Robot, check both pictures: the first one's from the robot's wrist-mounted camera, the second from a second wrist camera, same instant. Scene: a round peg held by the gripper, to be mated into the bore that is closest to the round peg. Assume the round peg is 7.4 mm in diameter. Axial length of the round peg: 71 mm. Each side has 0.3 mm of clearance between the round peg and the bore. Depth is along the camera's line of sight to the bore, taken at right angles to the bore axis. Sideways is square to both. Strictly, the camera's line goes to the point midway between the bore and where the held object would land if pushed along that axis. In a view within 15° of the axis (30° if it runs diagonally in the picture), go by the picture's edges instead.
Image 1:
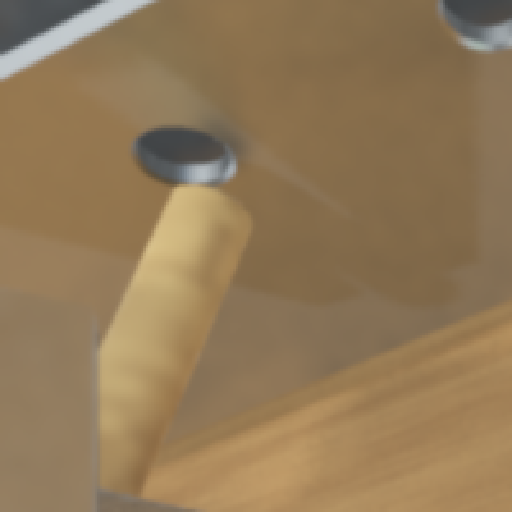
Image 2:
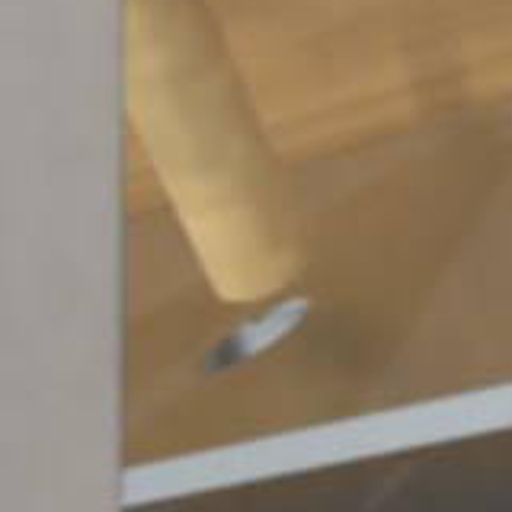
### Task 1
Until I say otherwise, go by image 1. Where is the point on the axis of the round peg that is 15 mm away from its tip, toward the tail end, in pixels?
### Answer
[162, 327]
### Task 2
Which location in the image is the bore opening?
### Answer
[184, 158]
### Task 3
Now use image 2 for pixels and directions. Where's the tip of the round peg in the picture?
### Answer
[270, 274]
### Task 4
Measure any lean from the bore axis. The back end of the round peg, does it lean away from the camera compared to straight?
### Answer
No
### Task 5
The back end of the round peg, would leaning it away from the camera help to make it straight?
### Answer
Yes
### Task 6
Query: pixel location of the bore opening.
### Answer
[252, 335]
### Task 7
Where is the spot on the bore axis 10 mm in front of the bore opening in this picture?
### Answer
[191, 227]
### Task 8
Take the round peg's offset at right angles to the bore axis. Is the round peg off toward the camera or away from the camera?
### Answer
away from the camera
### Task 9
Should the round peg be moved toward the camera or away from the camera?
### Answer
toward the camera
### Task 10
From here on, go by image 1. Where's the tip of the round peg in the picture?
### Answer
[216, 202]
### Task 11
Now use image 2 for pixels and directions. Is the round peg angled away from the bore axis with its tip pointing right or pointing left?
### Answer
Left
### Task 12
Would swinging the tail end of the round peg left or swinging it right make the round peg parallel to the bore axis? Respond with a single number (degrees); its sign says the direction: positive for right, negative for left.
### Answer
-3
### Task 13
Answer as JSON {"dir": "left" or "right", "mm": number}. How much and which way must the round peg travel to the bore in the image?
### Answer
{"dir": "left", "mm": 3}
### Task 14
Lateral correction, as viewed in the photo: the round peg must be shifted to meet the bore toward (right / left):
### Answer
Left
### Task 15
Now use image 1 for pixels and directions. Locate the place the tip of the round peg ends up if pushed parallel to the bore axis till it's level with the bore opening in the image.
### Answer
[215, 179]
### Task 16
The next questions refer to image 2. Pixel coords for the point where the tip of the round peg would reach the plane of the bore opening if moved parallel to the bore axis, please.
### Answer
[288, 306]
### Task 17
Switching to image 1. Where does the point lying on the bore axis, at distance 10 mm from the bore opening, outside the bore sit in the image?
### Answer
[188, 241]
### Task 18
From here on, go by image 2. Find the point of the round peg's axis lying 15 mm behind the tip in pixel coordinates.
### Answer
[202, 126]
